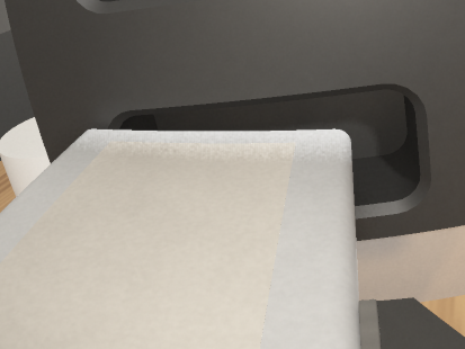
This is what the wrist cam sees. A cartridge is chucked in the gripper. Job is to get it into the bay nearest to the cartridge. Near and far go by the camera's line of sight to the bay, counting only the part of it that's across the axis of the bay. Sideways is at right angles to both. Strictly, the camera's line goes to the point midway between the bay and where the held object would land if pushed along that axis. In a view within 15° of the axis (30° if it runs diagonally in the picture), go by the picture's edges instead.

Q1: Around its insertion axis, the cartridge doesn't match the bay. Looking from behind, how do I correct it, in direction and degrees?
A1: Counter-clockwise by 5°
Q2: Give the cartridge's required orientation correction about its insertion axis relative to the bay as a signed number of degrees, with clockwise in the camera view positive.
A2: -5°
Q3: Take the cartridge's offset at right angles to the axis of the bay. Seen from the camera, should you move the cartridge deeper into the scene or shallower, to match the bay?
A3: Shallower
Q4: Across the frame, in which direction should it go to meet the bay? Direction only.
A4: right
